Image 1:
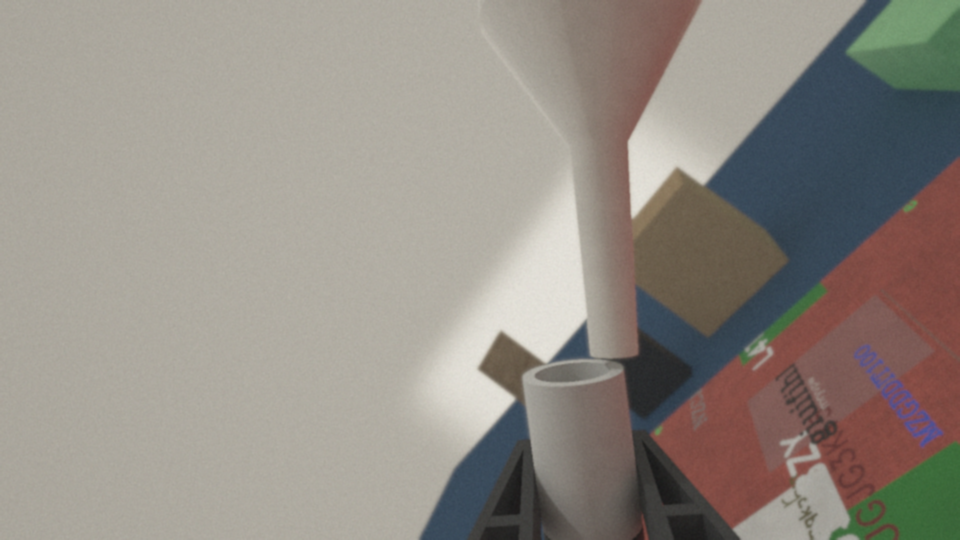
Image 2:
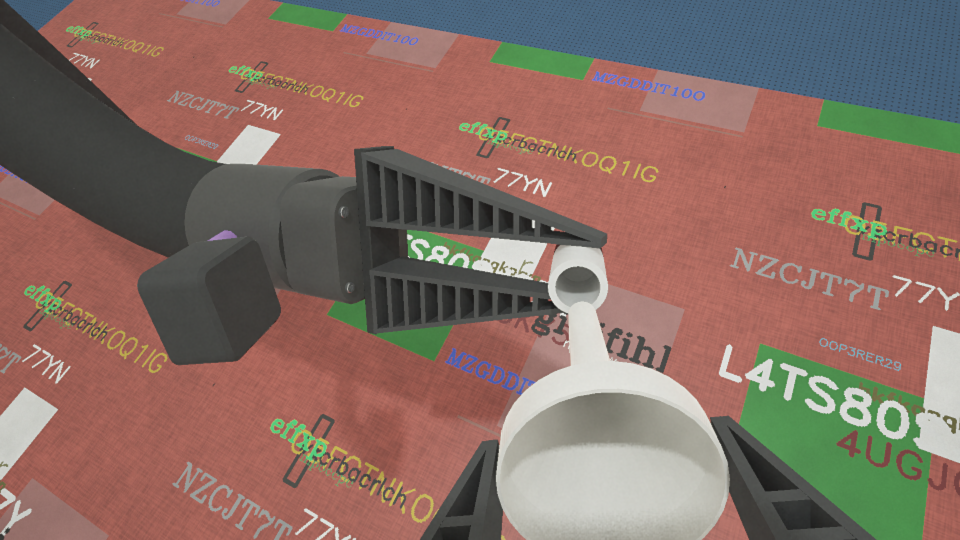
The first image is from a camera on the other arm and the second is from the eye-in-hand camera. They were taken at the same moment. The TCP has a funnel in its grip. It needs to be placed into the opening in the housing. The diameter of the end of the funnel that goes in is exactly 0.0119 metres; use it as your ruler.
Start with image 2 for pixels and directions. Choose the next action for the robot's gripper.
Tilt the funnel's rear end 4 degrees to the left and 4 degrees nearer to the camera, pivoting on its leading end. Shift the funnel 1.5 mm to the left and 9.0 mm nearer to the camera. Then slide it straight in.
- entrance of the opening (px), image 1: [572, 371]
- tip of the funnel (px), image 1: [614, 354]
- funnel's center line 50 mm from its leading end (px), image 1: [596, 112]
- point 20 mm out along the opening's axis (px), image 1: [559, 274]
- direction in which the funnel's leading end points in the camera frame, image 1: [0.07, 1.00, -0.02]
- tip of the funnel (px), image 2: [582, 314]
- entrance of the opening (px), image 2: [577, 287]
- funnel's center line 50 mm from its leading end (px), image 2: [595, 397]
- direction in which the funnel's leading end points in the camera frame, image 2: [0.10, -0.35, 0.93]
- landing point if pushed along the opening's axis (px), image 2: [582, 311]
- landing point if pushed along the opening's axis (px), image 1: [615, 364]
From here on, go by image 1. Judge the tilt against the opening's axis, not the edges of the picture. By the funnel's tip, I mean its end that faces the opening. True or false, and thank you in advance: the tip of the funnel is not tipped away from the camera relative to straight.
True
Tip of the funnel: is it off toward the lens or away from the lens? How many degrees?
Toward the lens, 4°
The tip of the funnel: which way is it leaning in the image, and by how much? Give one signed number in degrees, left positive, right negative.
3°
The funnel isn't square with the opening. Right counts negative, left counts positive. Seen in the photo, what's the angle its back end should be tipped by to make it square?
3°
